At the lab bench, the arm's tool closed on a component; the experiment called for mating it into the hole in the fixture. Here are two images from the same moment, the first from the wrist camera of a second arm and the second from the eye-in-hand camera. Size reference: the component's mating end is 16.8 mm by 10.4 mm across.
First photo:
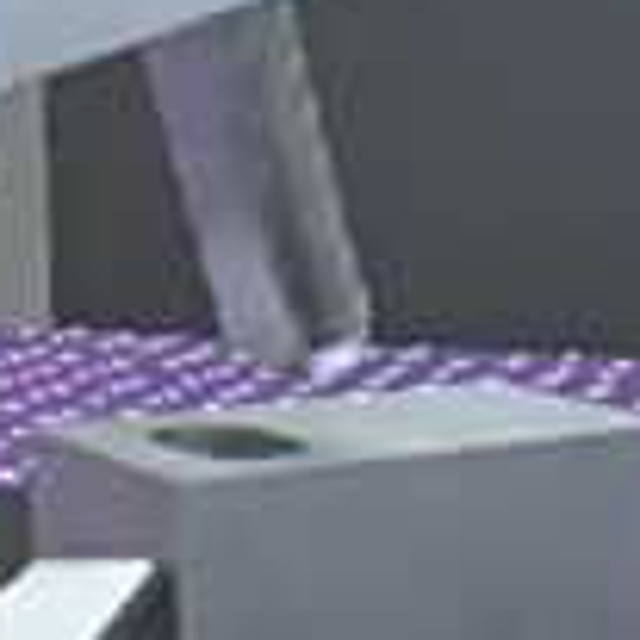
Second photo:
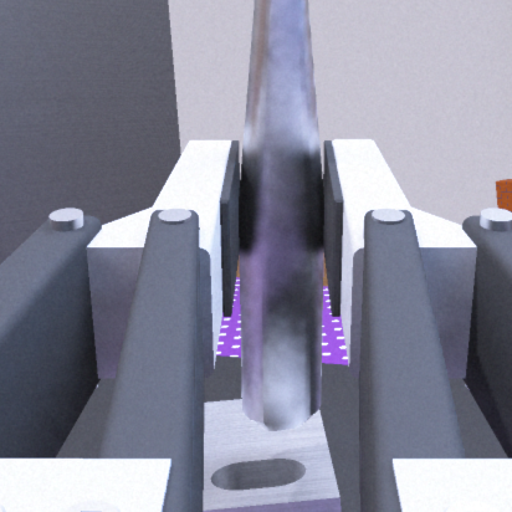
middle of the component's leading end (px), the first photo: [307, 364]
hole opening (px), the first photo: [227, 441]
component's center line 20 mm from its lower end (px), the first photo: [256, 177]
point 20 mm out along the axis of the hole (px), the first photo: [223, 244]
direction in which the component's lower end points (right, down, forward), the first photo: [0.16, 0.86, 0.49]
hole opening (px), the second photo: [258, 473]
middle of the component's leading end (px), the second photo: [281, 420]
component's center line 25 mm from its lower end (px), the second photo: [281, 317]
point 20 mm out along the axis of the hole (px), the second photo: [250, 376]
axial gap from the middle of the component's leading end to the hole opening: 8 mm
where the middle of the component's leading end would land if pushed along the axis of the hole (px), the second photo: [284, 458]
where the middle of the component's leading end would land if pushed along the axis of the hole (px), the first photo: [308, 444]
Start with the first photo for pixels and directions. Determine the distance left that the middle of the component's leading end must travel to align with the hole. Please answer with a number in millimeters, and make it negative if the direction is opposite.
+8
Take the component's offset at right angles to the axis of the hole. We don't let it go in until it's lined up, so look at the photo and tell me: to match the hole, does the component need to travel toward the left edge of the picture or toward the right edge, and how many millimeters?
Toward the left edge, 8 mm
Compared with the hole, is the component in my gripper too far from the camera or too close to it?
It's too close to the camera.
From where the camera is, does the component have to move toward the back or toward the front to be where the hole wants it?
back
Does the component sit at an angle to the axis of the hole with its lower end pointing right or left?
right
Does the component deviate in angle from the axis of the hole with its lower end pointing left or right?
right
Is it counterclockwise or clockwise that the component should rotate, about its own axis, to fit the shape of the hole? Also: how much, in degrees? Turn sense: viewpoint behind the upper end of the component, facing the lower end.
clockwise, 10 deg
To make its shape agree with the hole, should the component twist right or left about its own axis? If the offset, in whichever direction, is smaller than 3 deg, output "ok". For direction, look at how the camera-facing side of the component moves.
left
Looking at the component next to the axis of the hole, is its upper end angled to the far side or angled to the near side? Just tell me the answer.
near side
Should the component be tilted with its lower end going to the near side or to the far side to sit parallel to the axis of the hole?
near side
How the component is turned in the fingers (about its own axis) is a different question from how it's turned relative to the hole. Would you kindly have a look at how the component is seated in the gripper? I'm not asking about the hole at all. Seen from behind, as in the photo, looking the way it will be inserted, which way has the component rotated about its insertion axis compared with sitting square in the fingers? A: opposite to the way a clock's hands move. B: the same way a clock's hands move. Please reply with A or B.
A
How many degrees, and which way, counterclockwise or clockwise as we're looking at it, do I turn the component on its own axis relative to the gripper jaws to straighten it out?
12 degrees clockwise
